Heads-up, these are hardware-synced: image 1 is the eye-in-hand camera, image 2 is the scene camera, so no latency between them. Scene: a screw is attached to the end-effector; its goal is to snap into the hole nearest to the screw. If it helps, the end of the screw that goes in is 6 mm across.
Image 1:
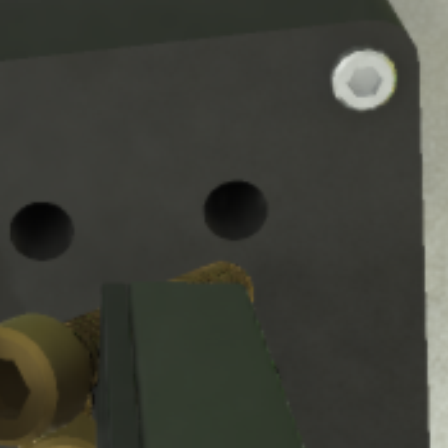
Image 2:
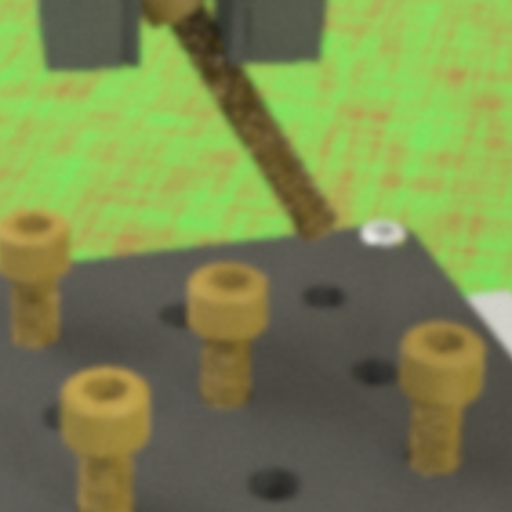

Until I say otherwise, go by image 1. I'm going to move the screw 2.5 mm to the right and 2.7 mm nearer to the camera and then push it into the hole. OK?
Not yet. Tilt the screw's rear end 26° to the right and 21° further from the camera, pivoting on its leading end. Then make that move, and slide it straight in.
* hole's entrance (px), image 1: (235, 210)
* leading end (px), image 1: (226, 291)
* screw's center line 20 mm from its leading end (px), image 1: (126, 334)
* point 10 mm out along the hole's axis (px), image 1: (245, 252)
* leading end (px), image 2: (320, 230)
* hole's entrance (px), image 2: (324, 296)
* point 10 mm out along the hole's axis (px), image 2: (327, 231)
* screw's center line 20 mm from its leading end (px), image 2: (241, 103)
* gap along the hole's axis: 12.0 mm
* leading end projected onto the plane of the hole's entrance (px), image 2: (316, 309)
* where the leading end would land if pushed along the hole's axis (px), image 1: (216, 239)
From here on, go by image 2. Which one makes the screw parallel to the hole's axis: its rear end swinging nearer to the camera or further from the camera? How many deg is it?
nearer, 5°
